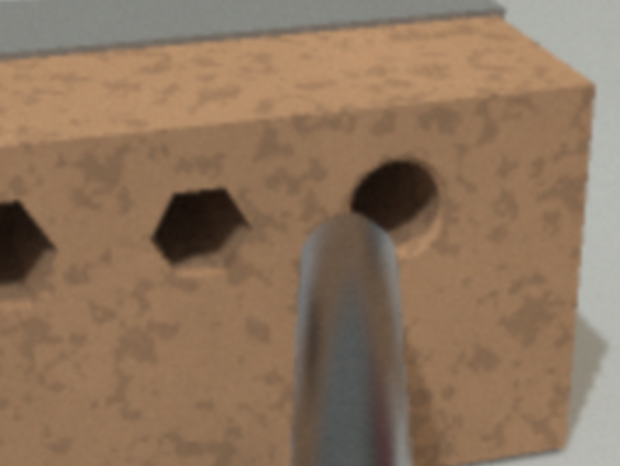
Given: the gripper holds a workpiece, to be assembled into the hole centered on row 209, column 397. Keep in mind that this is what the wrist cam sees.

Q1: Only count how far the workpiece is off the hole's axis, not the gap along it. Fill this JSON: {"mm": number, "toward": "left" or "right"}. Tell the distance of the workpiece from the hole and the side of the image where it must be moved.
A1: {"mm": 7.1, "toward": "right"}
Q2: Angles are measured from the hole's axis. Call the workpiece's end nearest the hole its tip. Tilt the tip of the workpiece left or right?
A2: Left
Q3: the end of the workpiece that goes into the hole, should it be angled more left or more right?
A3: left
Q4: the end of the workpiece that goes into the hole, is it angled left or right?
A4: right
